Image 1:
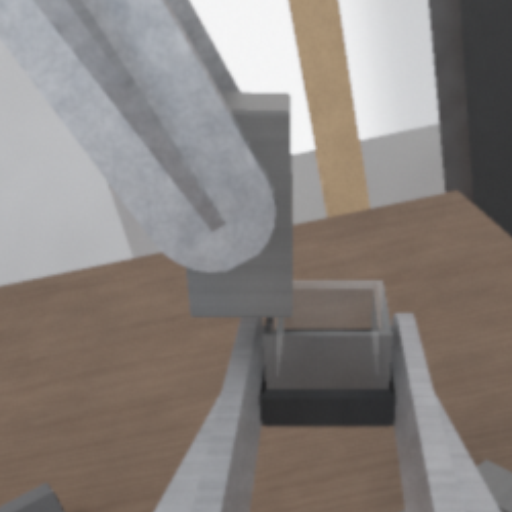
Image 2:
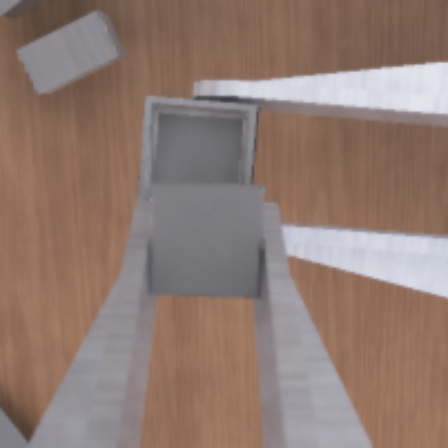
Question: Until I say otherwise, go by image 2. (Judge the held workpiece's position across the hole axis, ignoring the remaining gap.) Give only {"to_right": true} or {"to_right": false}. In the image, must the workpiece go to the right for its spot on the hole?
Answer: {"to_right": false}
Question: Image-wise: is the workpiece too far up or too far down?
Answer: Too far down
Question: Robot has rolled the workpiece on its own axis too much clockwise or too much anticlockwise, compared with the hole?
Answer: anticlockwise
